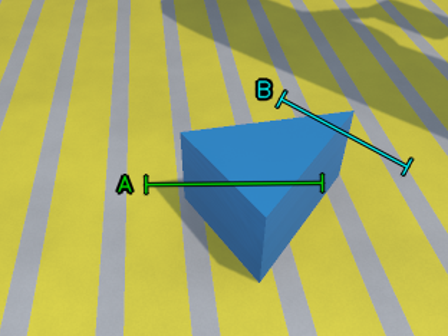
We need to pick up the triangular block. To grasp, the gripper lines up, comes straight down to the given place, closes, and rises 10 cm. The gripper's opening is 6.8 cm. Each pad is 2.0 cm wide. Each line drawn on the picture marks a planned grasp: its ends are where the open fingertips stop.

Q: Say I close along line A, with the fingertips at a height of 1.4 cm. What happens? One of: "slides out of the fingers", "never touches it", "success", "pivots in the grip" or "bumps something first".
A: bumps something first
